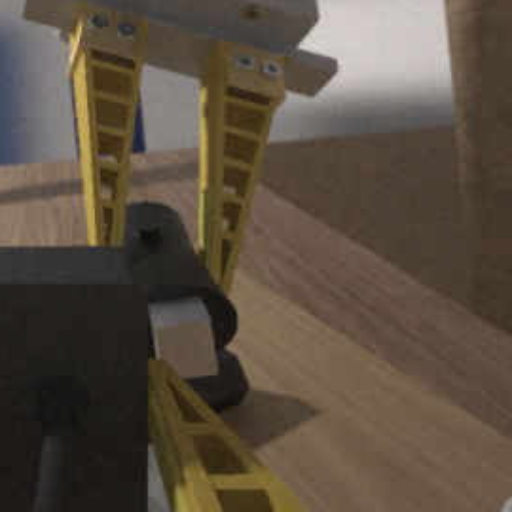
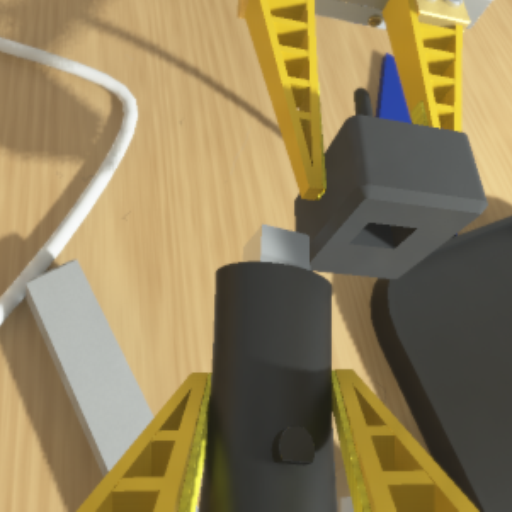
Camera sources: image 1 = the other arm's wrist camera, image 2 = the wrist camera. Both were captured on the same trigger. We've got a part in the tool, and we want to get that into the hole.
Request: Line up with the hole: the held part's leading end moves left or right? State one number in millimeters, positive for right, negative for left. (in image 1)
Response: -21
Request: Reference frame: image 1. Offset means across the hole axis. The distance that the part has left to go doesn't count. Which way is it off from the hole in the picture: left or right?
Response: Right
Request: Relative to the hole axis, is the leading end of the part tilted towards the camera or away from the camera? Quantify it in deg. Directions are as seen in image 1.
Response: away, 2.7°
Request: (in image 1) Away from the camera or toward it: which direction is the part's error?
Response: Away from the camera.
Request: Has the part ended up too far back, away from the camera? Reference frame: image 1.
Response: Yes
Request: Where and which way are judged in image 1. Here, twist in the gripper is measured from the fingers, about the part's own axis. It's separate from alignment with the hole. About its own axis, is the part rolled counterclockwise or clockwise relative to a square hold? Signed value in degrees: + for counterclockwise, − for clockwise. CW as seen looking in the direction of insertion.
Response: -23.5
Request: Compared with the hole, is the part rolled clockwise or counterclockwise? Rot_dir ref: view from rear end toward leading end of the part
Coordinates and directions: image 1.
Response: clockwise
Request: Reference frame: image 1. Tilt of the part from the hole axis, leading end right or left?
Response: left
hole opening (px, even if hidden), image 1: [59, 337]
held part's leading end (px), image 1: [186, 351]
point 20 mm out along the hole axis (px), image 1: [57, 290]
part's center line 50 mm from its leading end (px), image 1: [147, 243]
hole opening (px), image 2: [382, 236]
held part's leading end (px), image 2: [275, 239]
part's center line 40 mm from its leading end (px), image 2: [270, 485]
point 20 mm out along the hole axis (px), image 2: [397, 338]
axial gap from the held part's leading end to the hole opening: 2 mm
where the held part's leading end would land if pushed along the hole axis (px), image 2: [275, 231]
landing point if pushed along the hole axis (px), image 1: [189, 356]
